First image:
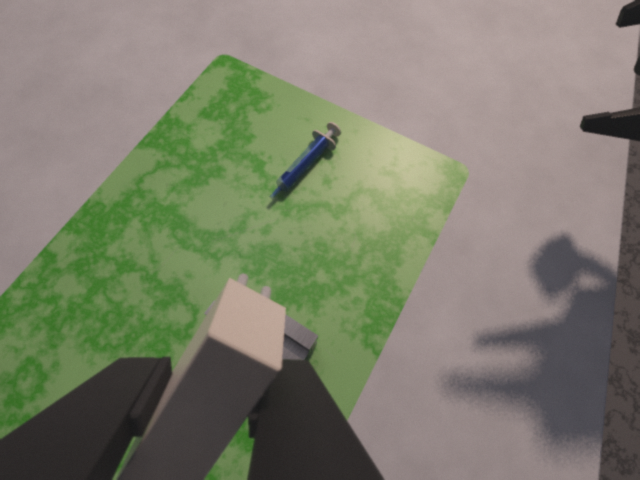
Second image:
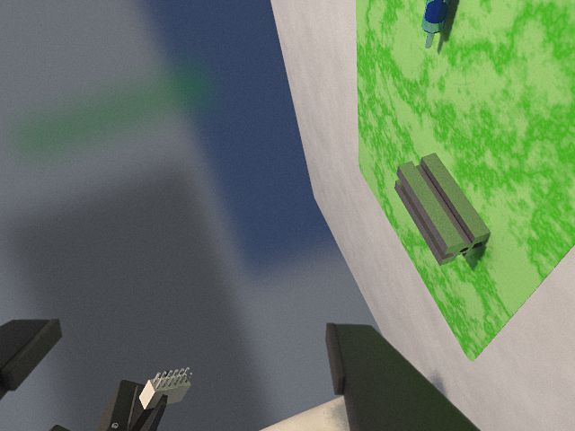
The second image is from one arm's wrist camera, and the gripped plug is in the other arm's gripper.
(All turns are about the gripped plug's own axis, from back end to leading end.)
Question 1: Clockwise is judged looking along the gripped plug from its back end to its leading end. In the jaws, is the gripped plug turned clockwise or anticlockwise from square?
clockwise
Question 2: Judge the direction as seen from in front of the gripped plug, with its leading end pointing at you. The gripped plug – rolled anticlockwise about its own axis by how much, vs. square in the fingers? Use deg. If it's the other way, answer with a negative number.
+31
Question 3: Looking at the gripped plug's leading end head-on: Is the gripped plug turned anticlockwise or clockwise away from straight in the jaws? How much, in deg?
anticlockwise, 31°
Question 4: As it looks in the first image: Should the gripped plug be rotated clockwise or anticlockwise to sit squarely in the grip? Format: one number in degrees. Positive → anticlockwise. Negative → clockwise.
+31
